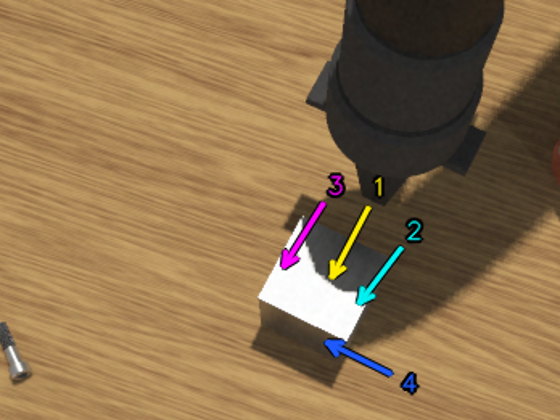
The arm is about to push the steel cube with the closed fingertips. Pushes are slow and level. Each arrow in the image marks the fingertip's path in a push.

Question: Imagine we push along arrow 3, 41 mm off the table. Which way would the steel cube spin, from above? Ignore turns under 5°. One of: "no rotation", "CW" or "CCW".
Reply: CCW
